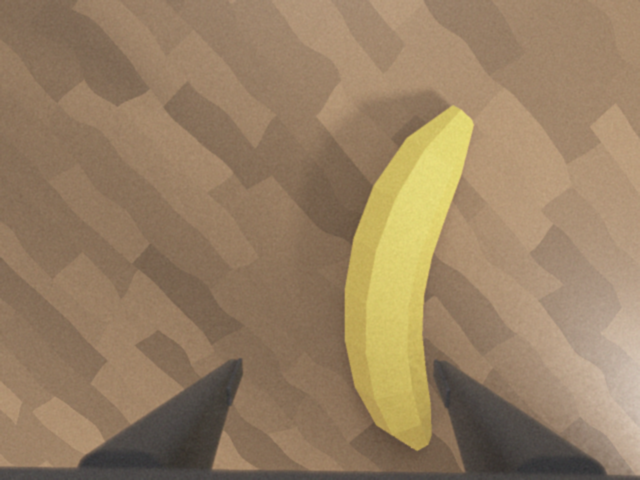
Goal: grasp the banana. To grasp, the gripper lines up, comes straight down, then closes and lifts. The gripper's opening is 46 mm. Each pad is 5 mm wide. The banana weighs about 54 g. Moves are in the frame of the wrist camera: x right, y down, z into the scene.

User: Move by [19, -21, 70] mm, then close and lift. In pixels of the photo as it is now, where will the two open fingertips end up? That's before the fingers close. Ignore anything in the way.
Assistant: [320, 266] and [442, 266]

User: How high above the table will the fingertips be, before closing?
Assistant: 6 mm

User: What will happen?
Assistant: It's held firmly, and lifts cleanly.
